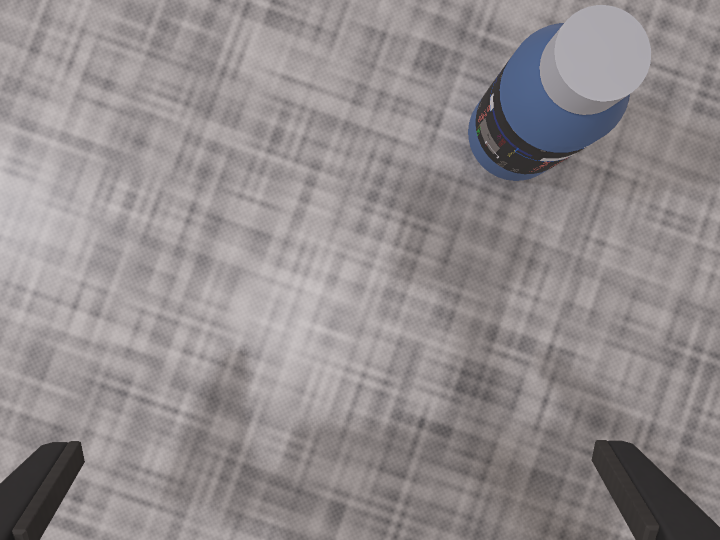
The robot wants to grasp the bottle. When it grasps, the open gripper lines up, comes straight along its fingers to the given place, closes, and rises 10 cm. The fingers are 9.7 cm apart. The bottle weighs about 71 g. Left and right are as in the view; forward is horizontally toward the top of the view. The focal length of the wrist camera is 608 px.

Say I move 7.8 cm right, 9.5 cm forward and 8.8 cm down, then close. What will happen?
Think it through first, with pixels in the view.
Open fingertips: [428, 102] and [707, 106]
Their height above the table: 5.1 cm
Way in: clear.
The fingers overlap it by 3.0 cm from their tips.
Width at the pads: 4.0 cm
Once gripped, the pads press on it about 5° from head-on.
Weight: about 71 g
Center of mass: [546, 105]
The pads can hold that.
Answer: It's held firmly, and lifts cleanly.

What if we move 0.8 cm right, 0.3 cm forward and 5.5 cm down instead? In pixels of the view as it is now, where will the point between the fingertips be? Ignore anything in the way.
[371, 389]

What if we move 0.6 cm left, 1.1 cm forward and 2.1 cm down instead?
[313, 378]

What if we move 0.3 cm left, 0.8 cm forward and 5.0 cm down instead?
[331, 371]

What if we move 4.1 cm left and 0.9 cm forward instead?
[125, 403]
